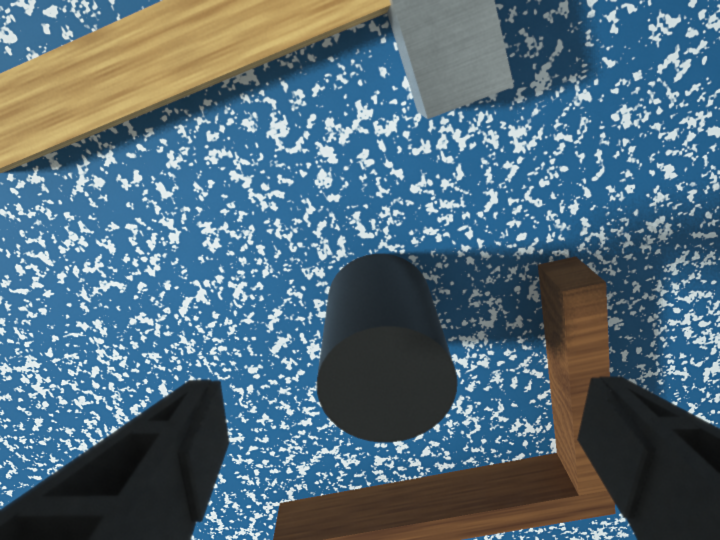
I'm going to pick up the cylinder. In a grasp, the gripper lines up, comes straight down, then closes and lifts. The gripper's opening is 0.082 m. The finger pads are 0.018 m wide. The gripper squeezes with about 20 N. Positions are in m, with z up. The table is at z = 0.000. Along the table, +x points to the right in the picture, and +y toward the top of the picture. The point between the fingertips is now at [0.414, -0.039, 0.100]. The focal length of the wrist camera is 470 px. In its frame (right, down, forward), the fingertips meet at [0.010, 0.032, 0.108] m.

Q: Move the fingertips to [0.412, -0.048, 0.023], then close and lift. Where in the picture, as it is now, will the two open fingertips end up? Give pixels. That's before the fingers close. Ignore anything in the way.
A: [274, 296] and [485, 295]

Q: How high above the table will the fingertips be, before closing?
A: 0.023 m

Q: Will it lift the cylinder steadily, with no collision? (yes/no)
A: yes

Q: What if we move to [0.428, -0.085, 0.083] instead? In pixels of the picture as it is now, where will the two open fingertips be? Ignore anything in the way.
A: [302, 496] and [573, 493]

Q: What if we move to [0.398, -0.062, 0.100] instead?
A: [168, 485] and [498, 482]

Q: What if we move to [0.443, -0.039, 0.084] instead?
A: [353, 370] and [666, 368]

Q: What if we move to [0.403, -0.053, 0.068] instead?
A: [219, 378] and [489, 376]
